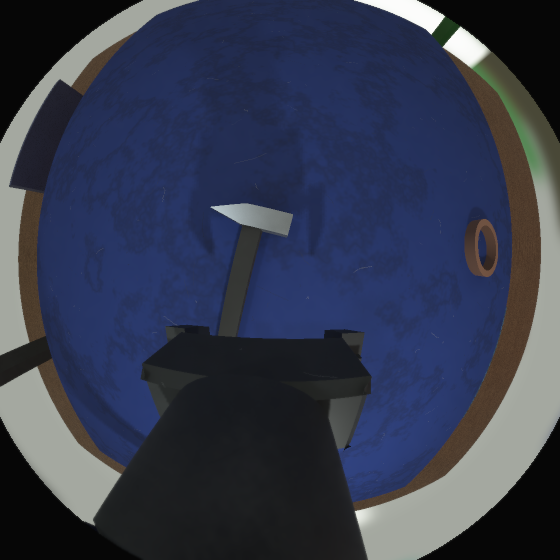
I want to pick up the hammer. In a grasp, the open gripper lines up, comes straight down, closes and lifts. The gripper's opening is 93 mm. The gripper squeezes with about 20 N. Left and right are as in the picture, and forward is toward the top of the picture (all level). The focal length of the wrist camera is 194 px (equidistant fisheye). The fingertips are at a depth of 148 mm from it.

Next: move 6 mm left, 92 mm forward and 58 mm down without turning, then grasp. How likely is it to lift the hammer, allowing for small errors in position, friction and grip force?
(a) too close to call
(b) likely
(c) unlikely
a

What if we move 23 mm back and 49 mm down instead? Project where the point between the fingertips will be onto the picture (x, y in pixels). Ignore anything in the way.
[269, 337]

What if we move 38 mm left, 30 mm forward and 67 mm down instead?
[235, 285]

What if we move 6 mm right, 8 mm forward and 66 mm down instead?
[275, 305]
